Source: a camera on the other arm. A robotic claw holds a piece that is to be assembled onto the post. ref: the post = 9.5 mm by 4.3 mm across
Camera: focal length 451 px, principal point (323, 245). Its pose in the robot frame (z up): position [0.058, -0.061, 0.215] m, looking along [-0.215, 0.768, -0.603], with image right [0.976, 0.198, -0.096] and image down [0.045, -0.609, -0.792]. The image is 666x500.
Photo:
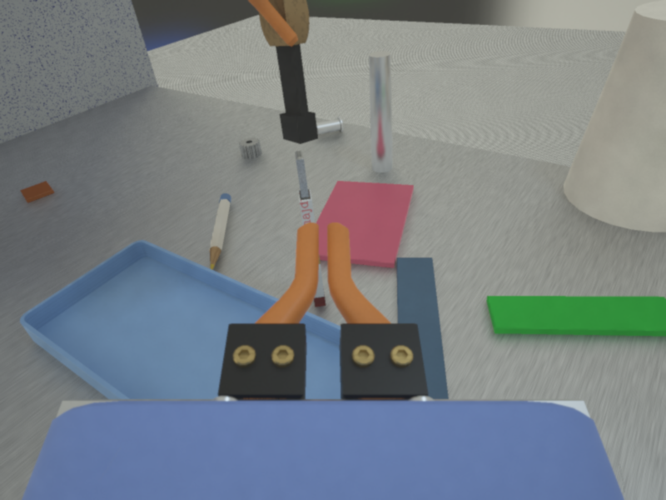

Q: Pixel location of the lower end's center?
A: (300, 139)

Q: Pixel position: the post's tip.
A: (298, 153)

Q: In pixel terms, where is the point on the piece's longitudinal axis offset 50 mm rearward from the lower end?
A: (286, 34)

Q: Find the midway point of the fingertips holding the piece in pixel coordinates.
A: (294, 42)

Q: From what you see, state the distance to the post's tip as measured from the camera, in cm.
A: 24.6 cm

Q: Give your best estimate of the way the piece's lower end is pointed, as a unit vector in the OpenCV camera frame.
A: [0.11, 0.87, 0.47]

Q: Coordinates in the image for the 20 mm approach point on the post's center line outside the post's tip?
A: (293, 117)

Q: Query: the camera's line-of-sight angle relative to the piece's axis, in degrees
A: 75 degrees

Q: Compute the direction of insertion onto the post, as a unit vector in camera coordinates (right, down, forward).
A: [0.10, 0.79, 0.60]

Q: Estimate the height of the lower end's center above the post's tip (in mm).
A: 8 mm

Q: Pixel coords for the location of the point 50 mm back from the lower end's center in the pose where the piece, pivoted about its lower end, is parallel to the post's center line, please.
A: (286, 36)

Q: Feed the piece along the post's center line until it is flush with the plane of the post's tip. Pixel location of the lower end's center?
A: (302, 153)

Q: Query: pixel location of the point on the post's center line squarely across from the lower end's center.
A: (297, 139)

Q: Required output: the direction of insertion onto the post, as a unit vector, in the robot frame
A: [0.00, 0.00, -1.00]

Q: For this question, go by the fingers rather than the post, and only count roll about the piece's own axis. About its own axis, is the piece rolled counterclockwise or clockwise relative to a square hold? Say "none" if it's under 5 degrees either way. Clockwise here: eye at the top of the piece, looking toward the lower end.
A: Counterclockwise

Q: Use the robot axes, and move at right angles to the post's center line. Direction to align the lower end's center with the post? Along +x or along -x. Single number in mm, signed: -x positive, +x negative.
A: 2

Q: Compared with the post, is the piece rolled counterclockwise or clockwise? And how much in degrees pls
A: Counterclockwise, 31 degrees

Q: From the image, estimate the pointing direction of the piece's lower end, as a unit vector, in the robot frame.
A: [0.05, -0.15, -0.99]

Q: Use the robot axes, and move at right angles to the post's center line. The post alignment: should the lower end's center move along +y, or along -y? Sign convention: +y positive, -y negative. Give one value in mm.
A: -1

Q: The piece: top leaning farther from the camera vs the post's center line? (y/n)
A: Yes

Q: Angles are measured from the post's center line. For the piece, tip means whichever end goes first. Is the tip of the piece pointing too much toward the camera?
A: Yes

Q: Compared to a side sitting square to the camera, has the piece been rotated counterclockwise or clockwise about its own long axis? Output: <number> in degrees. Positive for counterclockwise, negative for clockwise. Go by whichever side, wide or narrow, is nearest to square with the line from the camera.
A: 32

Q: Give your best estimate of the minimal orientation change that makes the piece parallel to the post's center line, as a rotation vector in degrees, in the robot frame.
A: [8, 3, 0]
